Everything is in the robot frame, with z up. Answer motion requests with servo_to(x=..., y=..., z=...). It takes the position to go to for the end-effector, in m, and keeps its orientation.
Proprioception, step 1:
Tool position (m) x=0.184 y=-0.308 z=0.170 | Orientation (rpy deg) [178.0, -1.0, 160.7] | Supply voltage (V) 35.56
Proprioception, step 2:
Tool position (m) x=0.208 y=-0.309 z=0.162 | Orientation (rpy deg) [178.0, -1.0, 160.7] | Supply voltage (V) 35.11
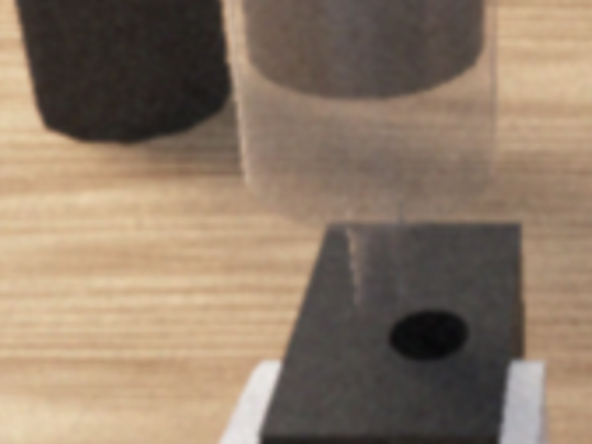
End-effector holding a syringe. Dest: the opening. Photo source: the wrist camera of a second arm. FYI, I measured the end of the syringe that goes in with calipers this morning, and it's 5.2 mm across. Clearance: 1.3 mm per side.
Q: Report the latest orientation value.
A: [178.0, -1.0, 160.7]
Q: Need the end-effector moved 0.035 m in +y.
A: servo_to(x=0.208, y=-0.274, z=0.162)
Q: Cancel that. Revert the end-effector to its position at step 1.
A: servo_to(x=0.184, y=-0.308, z=0.170)
